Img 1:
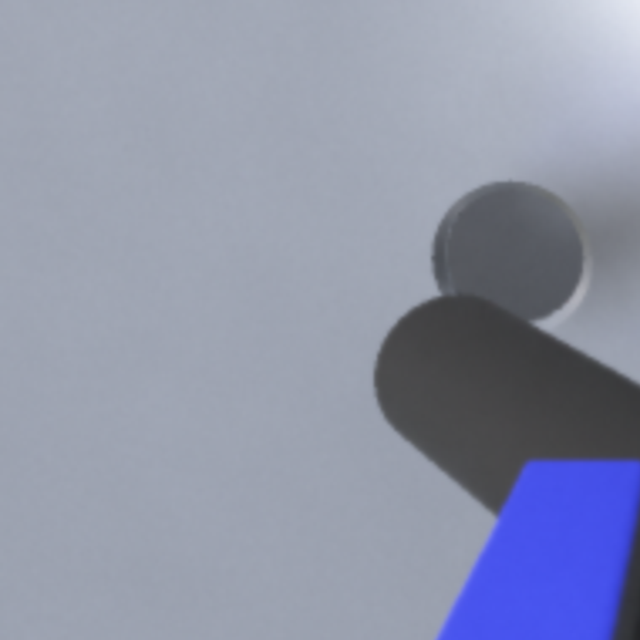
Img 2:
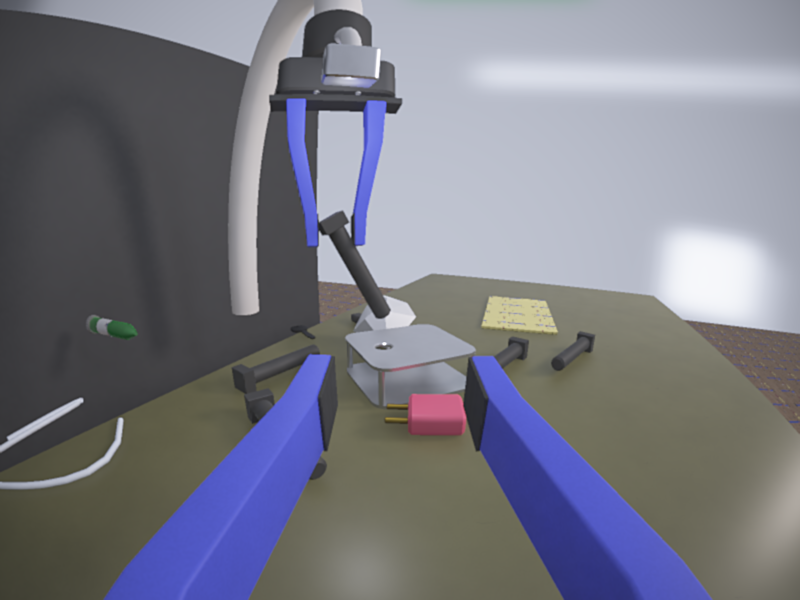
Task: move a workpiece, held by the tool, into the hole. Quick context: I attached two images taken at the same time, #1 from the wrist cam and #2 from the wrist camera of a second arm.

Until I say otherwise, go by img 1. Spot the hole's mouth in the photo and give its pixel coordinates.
(512, 259)
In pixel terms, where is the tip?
(446, 367)
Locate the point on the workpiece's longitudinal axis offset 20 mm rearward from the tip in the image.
(518, 417)
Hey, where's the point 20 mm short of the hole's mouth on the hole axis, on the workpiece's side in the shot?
(476, 302)
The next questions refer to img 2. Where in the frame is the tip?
(384, 315)
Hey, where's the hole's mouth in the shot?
(383, 346)
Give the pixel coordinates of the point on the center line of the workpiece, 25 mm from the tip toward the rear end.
(370, 290)
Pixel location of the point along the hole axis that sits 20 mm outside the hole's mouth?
(383, 323)
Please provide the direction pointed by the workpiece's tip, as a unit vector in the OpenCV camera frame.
[0.45, 0.82, 0.35]
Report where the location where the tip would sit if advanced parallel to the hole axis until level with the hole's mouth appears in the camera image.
(384, 344)
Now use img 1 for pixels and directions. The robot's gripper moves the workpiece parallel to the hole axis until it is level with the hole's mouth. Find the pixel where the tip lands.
(496, 305)
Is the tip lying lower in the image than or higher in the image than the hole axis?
Lower
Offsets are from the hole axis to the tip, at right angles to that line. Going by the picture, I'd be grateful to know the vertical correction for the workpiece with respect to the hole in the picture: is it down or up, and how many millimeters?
Up, 5.0 mm
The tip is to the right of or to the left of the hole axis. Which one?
Left
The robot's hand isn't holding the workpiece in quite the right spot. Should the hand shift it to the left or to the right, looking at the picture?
It should shift it to the right.
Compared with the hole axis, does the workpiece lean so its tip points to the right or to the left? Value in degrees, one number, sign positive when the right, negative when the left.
-29
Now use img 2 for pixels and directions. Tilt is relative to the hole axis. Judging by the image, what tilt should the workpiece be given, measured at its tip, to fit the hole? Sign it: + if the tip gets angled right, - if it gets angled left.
-28°
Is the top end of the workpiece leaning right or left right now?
Left
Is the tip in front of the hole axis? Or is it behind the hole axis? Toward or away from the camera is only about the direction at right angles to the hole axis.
Behind
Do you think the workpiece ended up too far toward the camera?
No
